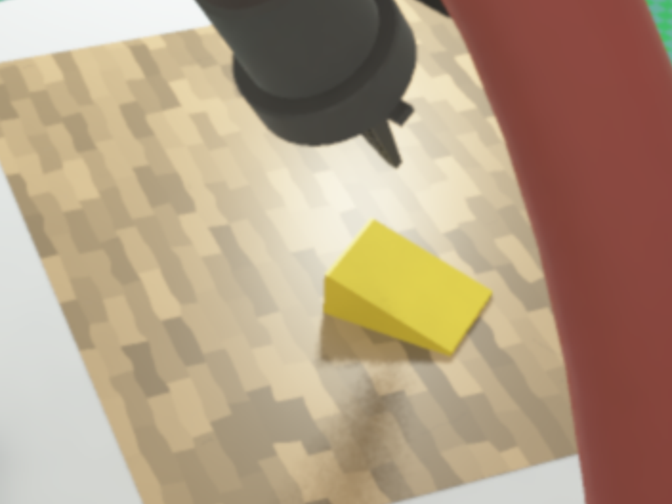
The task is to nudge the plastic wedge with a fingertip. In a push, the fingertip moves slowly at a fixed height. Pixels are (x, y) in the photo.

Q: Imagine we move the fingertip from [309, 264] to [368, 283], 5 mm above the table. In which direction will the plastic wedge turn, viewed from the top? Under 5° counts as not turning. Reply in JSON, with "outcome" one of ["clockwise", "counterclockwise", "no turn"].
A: {"outcome": "no turn"}
